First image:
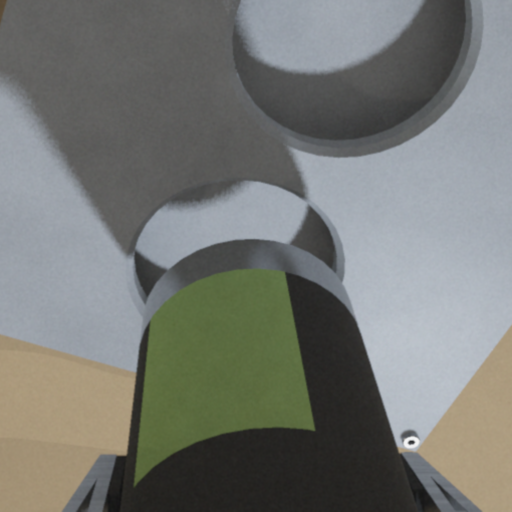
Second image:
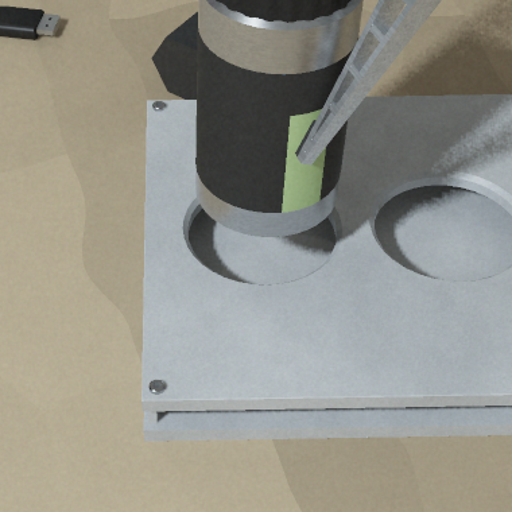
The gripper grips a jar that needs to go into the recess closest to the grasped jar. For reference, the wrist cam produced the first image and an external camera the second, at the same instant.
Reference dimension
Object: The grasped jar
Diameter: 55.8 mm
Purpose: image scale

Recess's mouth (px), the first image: (235, 273)
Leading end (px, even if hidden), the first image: (247, 322)
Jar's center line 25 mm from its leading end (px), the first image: (254, 395)
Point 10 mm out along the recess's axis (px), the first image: (237, 295)
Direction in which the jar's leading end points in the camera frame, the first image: [-0.02, -0.40, 0.92]
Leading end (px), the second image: (266, 191)
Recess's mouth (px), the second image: (262, 226)
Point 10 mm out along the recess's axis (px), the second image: (263, 208)
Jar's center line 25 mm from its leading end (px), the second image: (269, 141)
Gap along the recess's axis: 21.1 mm
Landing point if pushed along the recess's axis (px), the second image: (264, 230)
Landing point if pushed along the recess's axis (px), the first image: (242, 273)
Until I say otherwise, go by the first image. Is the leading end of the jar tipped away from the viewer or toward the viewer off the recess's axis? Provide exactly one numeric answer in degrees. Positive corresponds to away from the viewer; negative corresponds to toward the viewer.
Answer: 1
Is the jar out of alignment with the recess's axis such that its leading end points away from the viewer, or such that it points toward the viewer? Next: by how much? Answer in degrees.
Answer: Away, 1 deg
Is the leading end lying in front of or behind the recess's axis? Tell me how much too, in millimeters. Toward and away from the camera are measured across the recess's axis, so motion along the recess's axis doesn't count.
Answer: Behind, 0.2 mm
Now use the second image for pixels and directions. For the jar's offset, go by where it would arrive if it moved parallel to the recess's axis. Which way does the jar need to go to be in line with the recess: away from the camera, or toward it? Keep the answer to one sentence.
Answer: It needs to go away from the camera.
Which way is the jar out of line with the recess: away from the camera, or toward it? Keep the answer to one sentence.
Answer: It is out of line toward the camera.
